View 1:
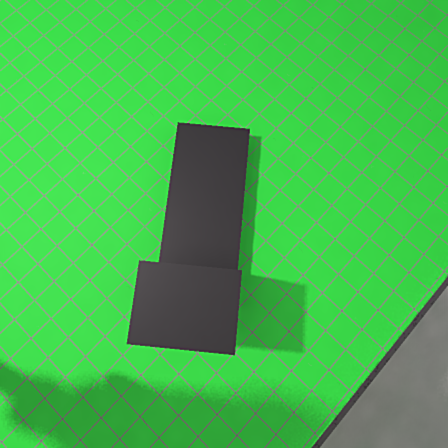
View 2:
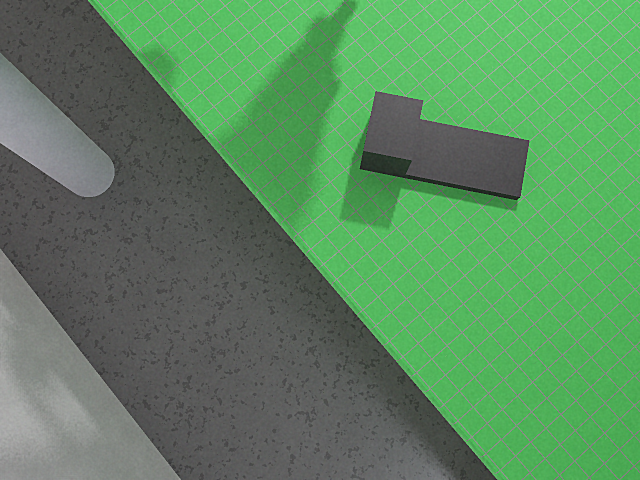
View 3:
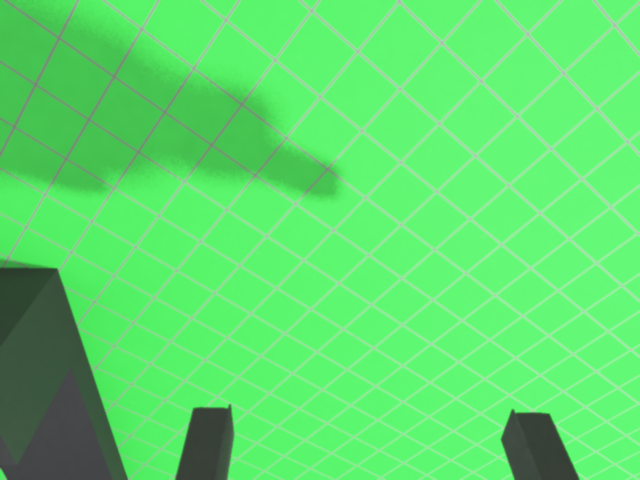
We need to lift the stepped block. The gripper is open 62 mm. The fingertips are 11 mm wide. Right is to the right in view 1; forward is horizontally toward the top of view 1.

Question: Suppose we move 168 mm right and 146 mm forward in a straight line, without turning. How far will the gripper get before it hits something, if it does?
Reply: All the way
